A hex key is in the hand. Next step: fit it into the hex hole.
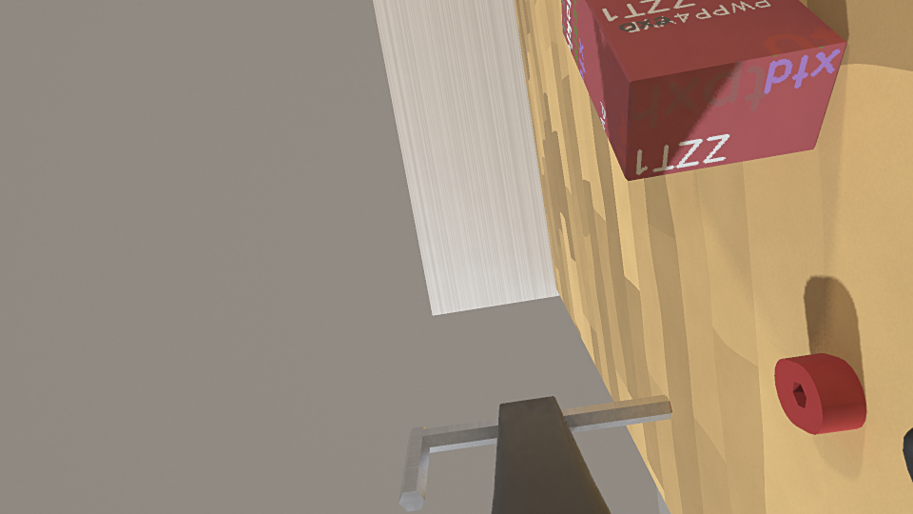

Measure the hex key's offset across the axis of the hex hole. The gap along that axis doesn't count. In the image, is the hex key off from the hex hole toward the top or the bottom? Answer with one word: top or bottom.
top

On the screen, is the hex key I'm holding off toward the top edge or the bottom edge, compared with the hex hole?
top

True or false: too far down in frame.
False

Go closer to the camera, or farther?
Closer.

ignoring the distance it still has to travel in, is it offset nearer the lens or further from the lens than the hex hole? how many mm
further from the lens, 5.9 mm
